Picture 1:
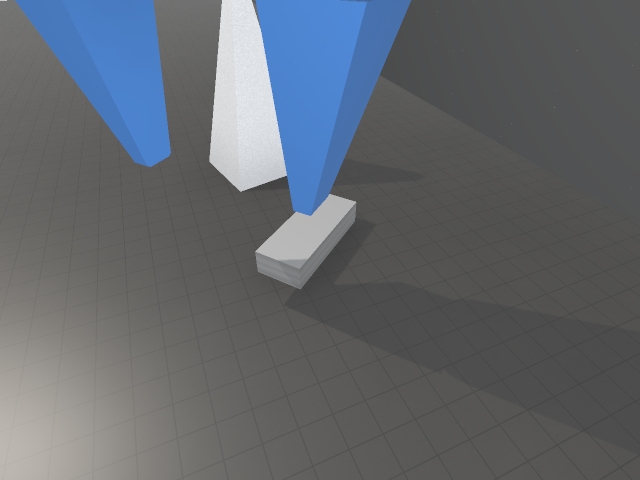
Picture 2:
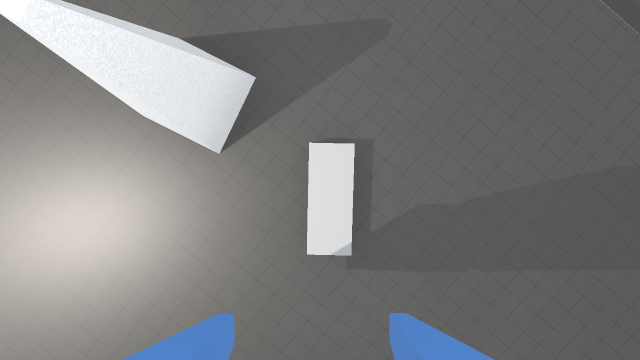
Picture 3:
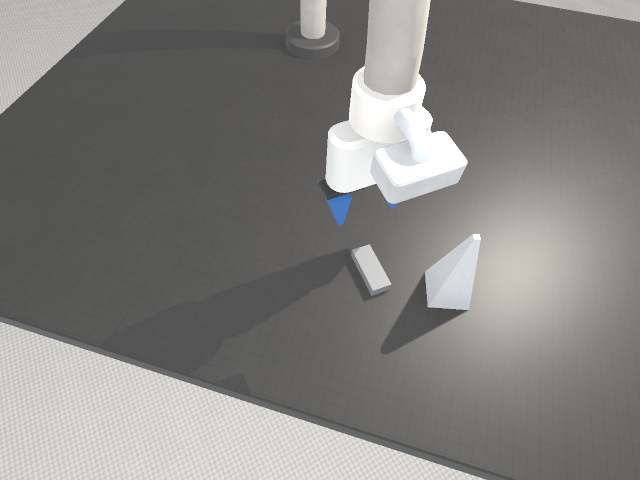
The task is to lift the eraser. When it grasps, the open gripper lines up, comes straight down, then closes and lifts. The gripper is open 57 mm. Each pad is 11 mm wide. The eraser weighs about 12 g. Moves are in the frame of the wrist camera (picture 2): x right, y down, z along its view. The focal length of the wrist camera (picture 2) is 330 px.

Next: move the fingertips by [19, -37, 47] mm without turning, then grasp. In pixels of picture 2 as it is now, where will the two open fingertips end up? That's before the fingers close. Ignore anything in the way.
[294, 213] and [406, 212]

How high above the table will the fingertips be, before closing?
6 mm

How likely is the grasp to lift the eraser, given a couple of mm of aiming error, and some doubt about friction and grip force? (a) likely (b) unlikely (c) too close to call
a

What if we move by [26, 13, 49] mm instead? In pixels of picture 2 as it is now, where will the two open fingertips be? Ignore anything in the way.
[309, 311] and [420, 310]

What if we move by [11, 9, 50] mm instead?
[279, 302] and [390, 301]
